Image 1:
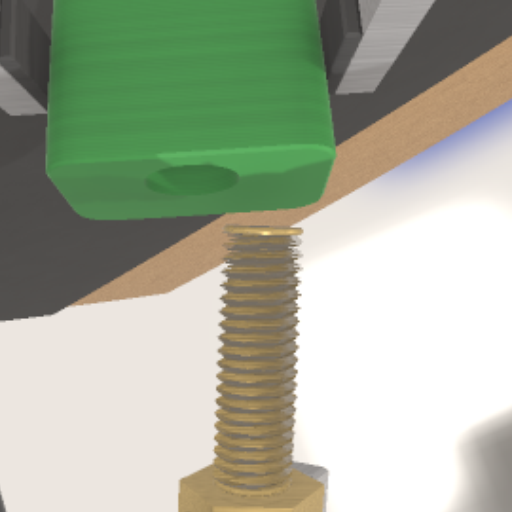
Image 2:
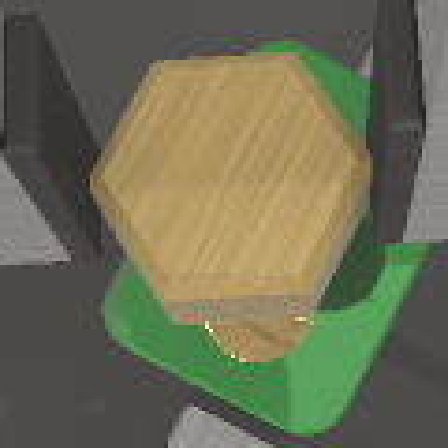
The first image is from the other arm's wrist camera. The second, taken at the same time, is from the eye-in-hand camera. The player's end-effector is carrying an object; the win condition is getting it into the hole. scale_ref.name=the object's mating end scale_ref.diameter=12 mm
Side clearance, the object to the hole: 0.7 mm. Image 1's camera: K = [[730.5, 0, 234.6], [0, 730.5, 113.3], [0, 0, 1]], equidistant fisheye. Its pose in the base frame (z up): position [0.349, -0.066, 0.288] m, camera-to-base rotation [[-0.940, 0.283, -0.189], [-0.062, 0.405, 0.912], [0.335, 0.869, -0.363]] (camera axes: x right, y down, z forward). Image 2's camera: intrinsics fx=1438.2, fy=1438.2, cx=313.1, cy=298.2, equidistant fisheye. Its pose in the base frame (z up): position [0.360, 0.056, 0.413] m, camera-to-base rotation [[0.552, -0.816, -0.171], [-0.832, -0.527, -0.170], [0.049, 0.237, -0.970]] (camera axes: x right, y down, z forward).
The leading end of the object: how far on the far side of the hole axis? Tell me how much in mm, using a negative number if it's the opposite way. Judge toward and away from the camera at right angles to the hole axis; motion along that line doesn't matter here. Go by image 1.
5
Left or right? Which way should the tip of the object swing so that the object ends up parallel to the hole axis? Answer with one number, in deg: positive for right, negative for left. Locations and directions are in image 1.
-6
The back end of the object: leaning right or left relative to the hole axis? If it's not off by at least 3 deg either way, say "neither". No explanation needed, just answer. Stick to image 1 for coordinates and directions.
left
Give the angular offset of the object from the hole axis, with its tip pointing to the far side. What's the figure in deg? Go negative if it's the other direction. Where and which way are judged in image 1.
-16
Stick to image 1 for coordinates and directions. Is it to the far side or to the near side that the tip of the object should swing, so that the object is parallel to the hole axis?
far side
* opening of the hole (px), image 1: x=191, y=181
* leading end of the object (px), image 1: x=263, y=226
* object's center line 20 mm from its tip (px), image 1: x=257, y=363
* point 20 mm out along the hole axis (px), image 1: x=199, y=323
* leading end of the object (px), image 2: x=257, y=309
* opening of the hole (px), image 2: x=327, y=251
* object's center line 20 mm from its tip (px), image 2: x=248, y=263
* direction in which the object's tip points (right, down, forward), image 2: [0.00, 0.22, 0.98]
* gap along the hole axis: 6 mm
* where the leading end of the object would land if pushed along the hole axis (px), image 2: x=248, y=308
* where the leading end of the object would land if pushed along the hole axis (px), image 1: x=260, y=187
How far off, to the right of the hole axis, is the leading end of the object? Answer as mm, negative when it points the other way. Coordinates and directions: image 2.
-9
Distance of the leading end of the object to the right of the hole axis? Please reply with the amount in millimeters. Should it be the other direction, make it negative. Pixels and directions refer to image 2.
-9
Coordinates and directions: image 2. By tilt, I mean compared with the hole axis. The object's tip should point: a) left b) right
a
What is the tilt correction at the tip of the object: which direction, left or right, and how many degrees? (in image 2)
Left, 11°
